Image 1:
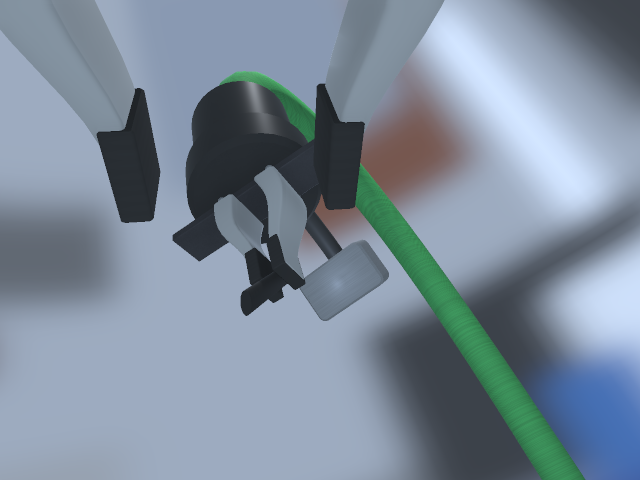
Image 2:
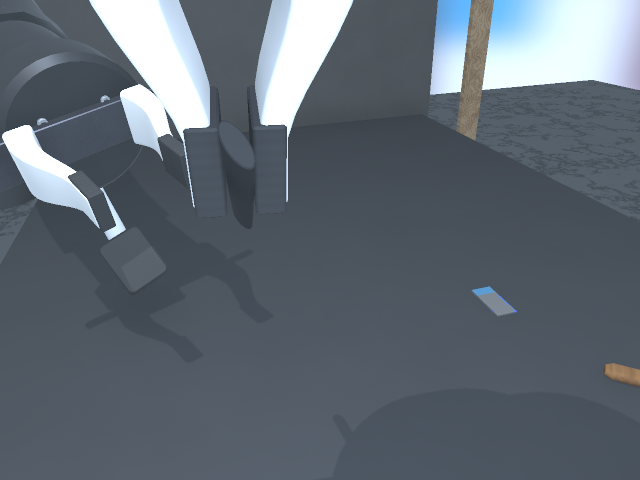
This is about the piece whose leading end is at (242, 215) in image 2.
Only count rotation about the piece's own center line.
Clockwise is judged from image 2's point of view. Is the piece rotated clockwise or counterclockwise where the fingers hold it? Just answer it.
Counterclockwise
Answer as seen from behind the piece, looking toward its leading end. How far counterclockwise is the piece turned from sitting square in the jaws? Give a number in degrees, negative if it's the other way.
29
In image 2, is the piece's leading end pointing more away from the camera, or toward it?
Away
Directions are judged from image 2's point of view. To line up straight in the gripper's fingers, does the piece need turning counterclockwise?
No
